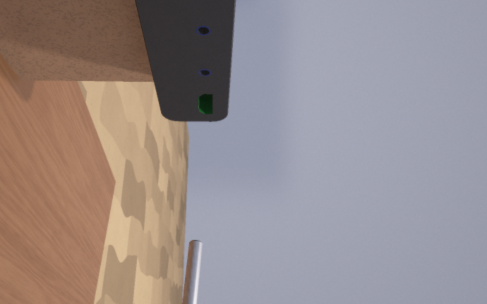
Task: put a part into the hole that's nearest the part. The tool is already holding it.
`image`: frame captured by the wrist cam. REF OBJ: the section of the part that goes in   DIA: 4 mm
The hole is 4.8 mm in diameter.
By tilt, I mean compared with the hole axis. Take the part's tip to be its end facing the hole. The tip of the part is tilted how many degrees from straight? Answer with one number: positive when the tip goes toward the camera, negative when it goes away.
-6°
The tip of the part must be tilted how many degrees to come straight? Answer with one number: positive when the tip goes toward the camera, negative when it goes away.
+6°
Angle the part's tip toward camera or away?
toward
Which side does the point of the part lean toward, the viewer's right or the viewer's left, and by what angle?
The viewer's right, 4°
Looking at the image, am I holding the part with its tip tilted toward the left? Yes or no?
No
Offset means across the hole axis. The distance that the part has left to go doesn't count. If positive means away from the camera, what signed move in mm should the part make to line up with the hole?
+5.1 mm
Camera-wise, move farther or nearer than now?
Farther
